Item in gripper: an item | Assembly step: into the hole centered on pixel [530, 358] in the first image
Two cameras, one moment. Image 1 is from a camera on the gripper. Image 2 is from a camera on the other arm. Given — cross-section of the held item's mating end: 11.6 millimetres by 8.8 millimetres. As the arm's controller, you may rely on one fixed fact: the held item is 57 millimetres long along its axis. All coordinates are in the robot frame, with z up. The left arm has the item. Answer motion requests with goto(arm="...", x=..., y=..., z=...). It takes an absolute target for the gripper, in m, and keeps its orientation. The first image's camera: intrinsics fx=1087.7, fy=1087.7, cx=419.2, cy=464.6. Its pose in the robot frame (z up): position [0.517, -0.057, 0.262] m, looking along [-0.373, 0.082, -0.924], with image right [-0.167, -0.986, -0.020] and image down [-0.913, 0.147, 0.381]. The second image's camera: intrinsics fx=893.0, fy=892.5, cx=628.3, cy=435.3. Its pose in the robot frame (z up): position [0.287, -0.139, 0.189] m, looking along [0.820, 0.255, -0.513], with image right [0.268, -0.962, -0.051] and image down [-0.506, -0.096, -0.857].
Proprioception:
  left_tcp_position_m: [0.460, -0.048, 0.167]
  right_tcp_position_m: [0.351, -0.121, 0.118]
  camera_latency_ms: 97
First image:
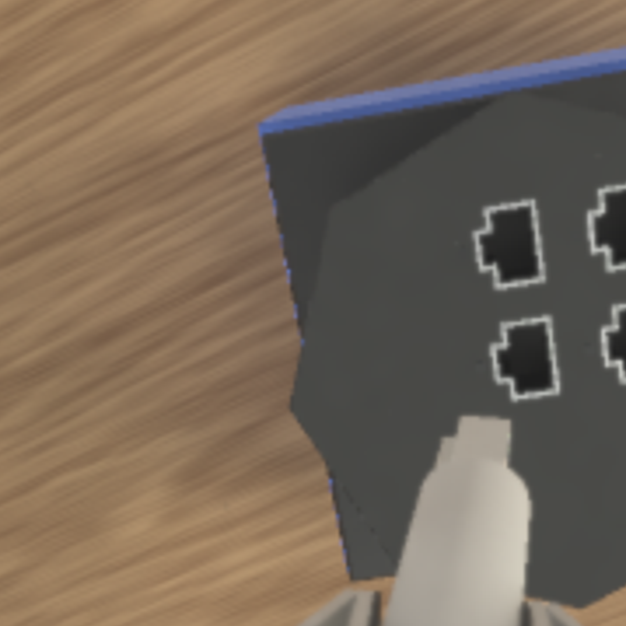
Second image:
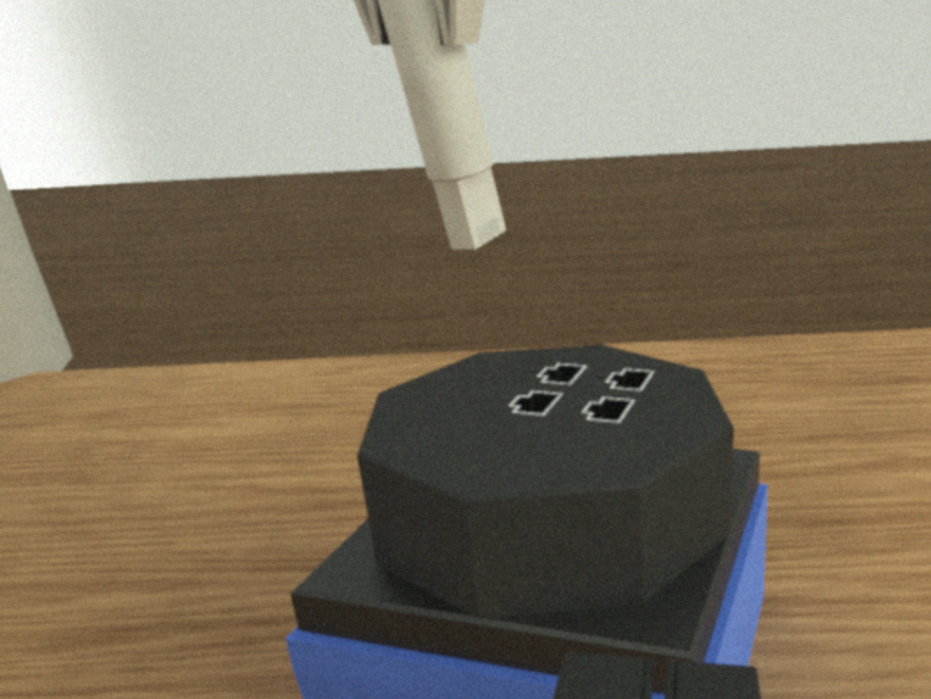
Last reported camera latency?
97 ms
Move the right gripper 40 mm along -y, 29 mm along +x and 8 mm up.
goto(arm="right", x=0.380, y=-0.161, z=0.126)
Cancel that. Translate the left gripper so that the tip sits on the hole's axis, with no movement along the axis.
goto(arm="left", x=0.464, y=-0.057, z=0.167)
